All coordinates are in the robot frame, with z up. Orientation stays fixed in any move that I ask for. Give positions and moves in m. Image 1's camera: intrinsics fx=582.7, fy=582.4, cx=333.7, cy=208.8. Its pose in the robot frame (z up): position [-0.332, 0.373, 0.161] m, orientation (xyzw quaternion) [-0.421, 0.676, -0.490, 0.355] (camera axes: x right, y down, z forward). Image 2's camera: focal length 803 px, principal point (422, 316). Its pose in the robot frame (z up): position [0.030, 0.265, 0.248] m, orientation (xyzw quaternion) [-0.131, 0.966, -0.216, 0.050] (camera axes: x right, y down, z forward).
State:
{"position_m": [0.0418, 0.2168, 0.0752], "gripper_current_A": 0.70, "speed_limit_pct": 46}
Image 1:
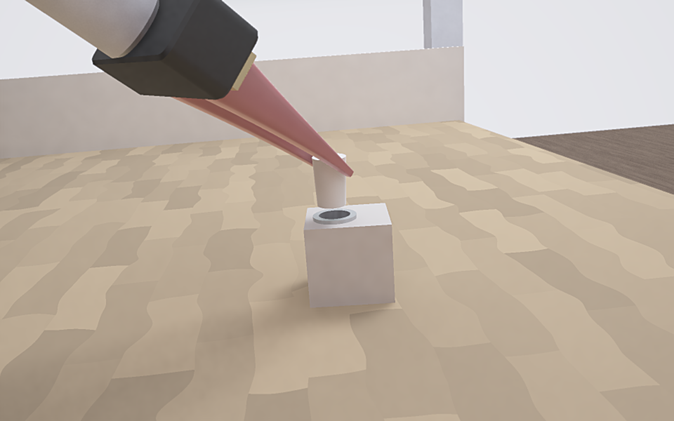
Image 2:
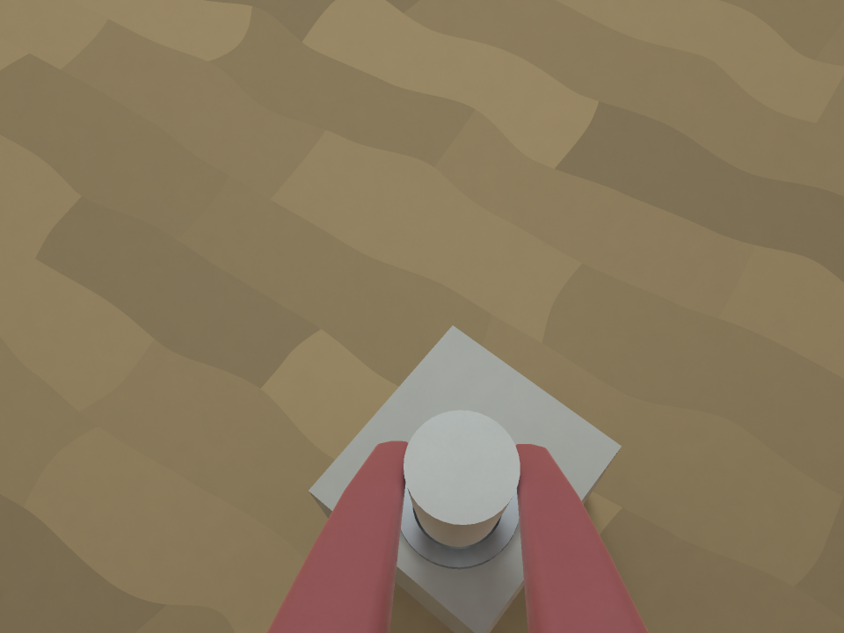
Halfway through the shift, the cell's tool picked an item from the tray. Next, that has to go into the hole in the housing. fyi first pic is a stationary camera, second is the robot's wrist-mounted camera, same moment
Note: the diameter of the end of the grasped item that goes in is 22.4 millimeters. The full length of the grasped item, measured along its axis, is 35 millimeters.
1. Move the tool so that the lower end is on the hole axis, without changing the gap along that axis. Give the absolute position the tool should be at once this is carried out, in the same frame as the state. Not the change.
[0.0423, 0.2149, 0.0752]
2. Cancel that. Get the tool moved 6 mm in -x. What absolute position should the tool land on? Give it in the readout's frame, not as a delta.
[0.0358, 0.2168, 0.0752]
